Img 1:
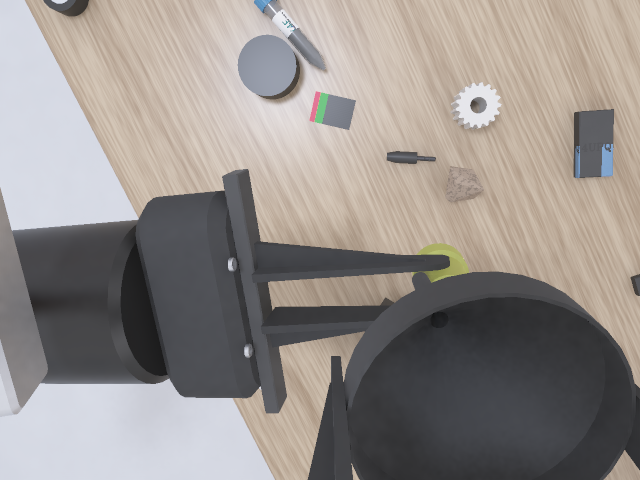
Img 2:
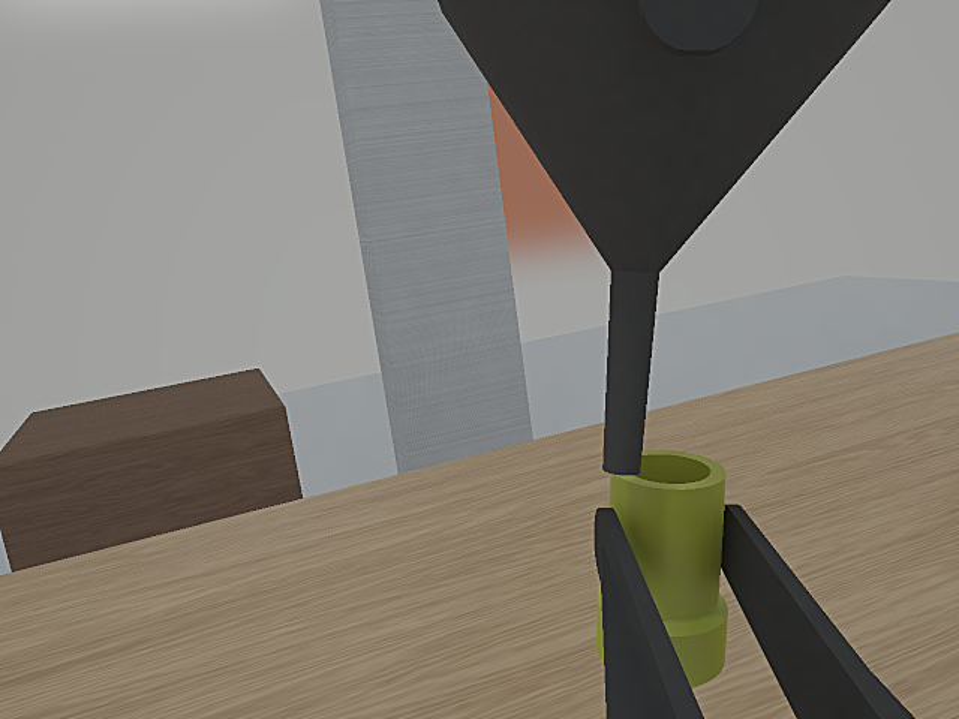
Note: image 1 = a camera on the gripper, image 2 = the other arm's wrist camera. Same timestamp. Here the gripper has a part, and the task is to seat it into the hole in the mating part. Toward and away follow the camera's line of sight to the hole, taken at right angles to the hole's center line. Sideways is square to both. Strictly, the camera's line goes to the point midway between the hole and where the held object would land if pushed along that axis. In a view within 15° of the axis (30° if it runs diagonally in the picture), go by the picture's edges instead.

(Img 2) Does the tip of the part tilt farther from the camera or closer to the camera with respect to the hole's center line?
closer
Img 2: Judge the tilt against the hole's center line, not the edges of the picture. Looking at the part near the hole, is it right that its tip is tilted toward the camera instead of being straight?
Yes
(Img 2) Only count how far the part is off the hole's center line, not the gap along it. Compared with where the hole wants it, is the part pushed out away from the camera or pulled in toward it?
Pulled in
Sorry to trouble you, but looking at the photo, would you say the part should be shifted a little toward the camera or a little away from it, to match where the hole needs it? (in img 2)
away
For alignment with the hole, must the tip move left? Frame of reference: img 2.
no
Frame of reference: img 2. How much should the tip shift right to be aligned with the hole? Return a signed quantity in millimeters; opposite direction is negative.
6.6
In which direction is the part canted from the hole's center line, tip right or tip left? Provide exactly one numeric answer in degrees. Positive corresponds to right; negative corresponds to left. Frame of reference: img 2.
-2
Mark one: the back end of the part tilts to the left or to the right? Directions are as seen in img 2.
right
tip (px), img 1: [419, 279]
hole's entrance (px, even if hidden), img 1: [450, 299]
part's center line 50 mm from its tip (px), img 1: [460, 363]
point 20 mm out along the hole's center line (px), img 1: [460, 325]
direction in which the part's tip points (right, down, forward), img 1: [-0.01, -0.33, 0.95]
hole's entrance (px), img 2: [667, 468]
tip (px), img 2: [621, 470]
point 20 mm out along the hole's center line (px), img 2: [672, 341]
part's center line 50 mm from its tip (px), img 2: [646, 106]
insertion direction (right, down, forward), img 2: [0.01, 0.98, 0.22]
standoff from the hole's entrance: 3.4 mm
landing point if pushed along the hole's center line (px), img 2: [620, 493]
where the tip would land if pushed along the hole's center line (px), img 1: [419, 275]
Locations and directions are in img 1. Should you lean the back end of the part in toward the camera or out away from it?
toward
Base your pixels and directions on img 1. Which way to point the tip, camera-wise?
Away from the camera.
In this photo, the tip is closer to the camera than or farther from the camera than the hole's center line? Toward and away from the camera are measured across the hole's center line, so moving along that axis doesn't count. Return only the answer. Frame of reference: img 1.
closer
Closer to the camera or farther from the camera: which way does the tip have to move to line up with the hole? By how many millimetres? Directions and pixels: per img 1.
farther, 11.1 mm
